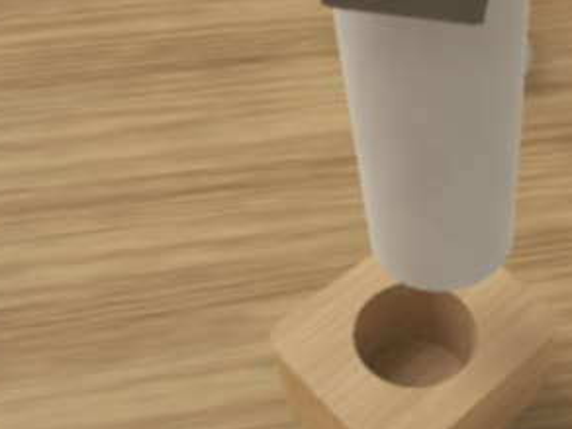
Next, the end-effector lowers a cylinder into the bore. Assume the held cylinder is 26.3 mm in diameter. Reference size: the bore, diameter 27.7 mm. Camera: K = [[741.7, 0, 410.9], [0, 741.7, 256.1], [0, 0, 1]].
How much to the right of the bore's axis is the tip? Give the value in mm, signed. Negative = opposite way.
4.5

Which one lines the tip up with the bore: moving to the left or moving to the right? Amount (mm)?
Left, 4.5 mm

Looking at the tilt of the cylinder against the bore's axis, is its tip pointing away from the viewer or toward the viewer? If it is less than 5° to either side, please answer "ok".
ok

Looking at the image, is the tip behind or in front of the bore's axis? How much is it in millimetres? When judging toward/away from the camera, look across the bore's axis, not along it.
In front, 0.4 mm

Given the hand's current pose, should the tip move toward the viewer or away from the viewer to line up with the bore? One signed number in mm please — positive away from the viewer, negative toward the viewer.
0.4

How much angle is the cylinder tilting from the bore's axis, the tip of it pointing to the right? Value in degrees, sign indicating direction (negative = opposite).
4.1

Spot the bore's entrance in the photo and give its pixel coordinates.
(414, 332)

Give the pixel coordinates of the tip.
(441, 234)

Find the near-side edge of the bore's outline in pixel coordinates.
(411, 388)

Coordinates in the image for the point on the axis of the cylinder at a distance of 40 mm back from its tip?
(432, 52)

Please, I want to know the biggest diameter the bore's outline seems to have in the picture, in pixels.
124 px

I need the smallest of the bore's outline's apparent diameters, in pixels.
106 px

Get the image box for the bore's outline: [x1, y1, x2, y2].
[352, 282, 476, 387]

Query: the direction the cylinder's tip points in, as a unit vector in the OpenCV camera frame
[0.06, 0.63, 0.78]

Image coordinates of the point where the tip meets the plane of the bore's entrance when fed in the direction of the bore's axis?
(435, 334)

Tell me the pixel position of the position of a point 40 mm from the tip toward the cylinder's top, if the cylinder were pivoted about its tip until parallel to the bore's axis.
(453, 55)

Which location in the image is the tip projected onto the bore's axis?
(417, 231)
